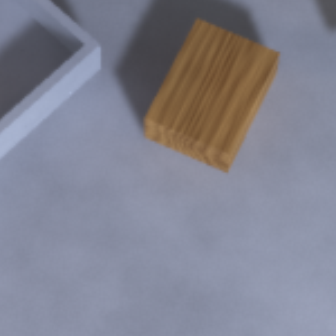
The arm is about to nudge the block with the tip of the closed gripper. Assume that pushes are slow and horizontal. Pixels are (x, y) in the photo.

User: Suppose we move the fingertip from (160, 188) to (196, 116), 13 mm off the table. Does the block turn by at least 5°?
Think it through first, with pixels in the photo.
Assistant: In the photo, it goes mostly up.
The center of mass is at (212, 95). Projected to the push's height, it's at (212, 89).
The push's line passes through the center of mass.
Pushing up, through the center of mass, slides it with almost no turn.
Answer: No
